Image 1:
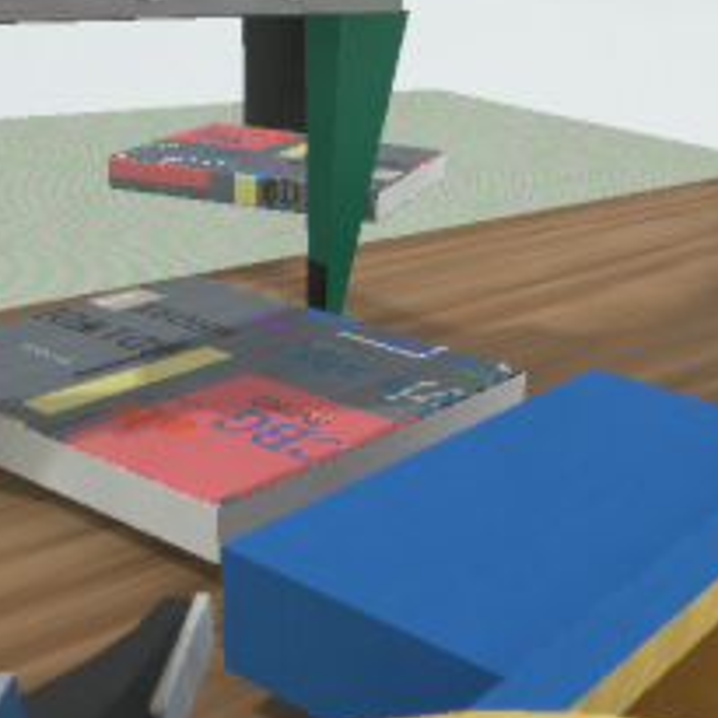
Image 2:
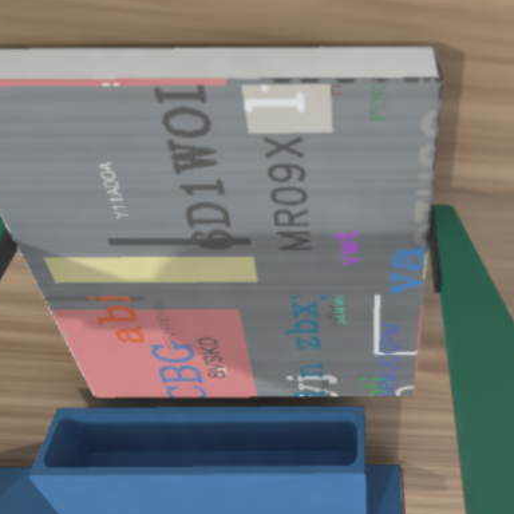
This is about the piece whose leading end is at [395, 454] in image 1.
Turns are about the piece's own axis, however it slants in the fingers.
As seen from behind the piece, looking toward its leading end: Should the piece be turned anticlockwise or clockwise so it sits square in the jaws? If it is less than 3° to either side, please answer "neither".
neither
